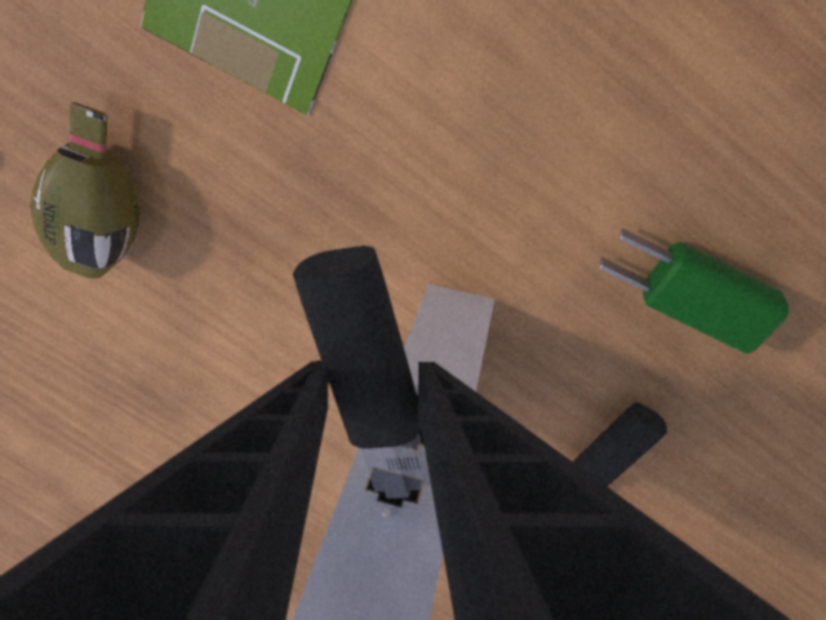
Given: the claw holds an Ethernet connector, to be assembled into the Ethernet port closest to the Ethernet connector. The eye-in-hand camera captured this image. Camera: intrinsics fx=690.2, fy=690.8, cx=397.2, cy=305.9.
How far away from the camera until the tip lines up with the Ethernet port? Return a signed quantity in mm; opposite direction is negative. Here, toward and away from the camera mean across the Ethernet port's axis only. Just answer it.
1.1

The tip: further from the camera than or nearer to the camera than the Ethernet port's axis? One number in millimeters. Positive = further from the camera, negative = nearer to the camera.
-1.1

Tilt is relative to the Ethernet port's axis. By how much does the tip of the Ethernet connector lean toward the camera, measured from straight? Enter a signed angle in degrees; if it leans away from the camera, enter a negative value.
4°

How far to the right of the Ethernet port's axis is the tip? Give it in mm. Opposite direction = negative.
1.6

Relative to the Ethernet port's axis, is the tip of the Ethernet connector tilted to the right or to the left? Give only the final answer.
Right

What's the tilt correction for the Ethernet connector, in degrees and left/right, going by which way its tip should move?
22° left
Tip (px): (402, 481)
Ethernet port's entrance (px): (394, 485)
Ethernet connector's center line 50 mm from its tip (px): (342, 289)
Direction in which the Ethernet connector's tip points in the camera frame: [0.24, 0.86, 0.45]
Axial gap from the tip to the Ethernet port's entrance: 3.1 mm
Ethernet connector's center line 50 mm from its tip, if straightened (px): (436, 300)
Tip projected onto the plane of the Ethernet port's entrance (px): (400, 490)
